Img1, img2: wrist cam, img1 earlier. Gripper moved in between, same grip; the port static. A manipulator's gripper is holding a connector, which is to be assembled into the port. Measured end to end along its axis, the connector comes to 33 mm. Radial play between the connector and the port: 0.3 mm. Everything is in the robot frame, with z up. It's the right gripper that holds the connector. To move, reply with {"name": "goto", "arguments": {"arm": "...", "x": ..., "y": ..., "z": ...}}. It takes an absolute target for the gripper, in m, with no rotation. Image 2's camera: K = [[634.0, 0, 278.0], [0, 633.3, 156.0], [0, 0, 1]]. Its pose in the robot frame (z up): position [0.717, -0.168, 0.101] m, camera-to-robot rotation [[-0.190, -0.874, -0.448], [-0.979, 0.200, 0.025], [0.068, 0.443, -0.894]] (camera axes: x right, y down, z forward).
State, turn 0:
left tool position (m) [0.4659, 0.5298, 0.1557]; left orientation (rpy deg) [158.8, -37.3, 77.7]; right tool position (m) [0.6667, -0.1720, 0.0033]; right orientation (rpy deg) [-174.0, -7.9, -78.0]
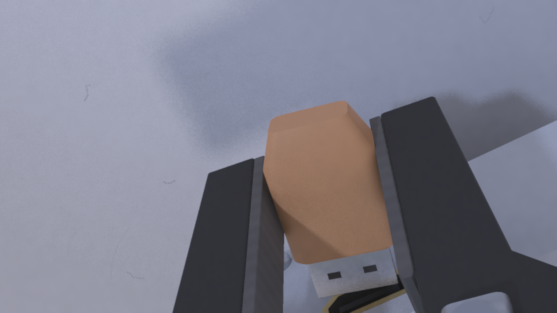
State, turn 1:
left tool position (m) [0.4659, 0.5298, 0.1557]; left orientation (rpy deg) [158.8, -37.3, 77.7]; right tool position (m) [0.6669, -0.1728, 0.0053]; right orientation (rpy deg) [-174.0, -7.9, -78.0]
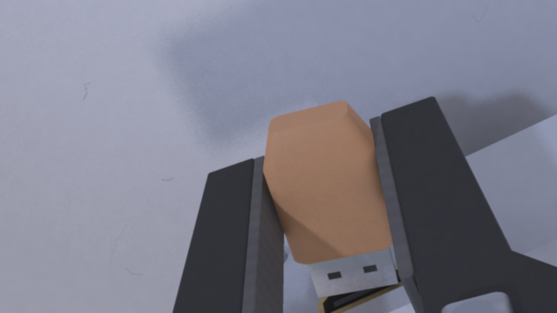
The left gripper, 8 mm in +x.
{"name": "goto", "arguments": {"arm": "left", "x": 0.4739, "y": 0.5298, "z": 0.1557}}

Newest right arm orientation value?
[-174.0, -7.9, -78.0]
